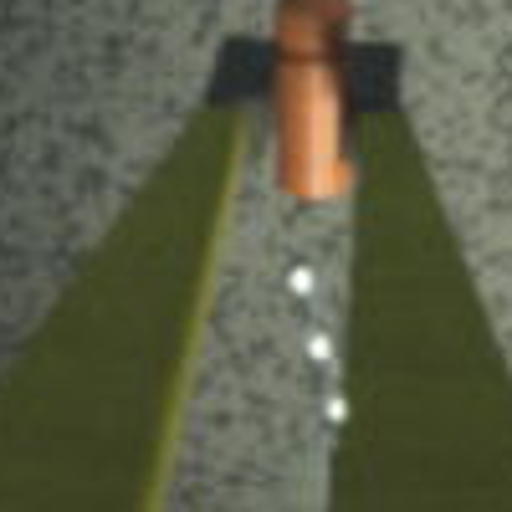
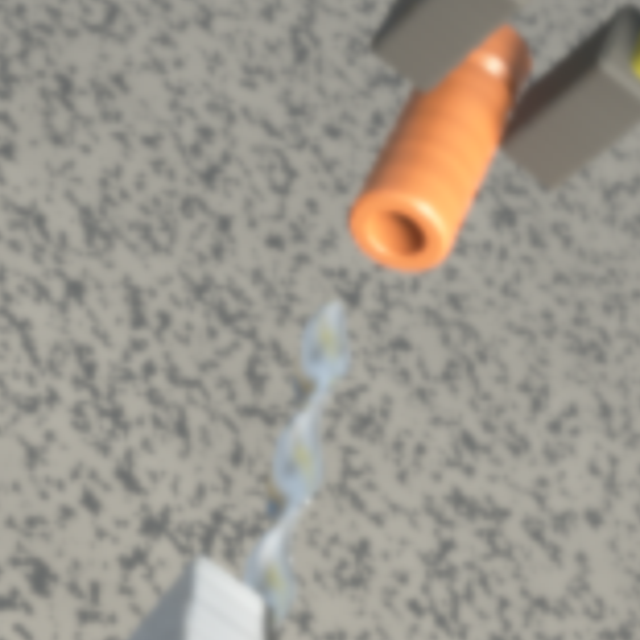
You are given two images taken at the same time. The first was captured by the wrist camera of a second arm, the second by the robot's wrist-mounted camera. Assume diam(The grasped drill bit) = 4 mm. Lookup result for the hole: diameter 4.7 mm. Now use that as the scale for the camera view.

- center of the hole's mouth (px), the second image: (396, 234)
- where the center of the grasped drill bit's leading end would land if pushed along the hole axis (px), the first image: (296, 185)
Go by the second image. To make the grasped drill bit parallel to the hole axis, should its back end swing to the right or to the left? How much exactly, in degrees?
10.3° left
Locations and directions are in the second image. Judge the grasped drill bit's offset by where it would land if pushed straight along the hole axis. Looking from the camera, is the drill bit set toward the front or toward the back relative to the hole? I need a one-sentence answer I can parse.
It is set toward the front.
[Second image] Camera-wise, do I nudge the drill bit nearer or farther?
farther
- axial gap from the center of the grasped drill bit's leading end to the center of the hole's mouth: 11 mm
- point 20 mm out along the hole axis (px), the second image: (307, 416)
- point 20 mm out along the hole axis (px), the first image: (313, 324)
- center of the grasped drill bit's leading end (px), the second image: (333, 315)
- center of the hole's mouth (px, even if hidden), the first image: (312, 183)
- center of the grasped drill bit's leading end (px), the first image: (297, 266)
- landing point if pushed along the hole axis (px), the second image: (382, 217)
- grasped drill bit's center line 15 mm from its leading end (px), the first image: (322, 364)
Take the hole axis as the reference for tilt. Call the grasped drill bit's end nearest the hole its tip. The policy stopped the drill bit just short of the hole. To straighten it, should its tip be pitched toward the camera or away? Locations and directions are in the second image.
Its tip should be pitched away from the camera.
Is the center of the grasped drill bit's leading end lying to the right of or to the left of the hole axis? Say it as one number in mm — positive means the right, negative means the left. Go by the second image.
-2
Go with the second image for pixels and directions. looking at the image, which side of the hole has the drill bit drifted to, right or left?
left
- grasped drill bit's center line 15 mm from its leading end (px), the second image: (293, 481)
